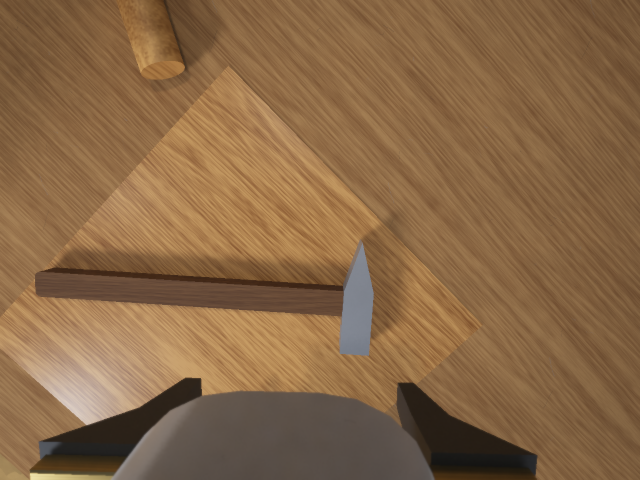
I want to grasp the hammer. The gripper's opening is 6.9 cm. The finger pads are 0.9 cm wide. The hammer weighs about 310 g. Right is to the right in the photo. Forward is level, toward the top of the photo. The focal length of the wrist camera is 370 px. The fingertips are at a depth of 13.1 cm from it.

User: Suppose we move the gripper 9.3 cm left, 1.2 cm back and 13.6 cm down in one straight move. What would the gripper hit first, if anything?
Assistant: Nothing

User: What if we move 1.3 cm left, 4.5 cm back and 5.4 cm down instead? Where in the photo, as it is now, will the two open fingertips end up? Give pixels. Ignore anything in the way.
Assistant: (216, 415) and (350, 418)

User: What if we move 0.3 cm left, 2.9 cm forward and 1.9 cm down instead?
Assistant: (208, 295) and (382, 298)
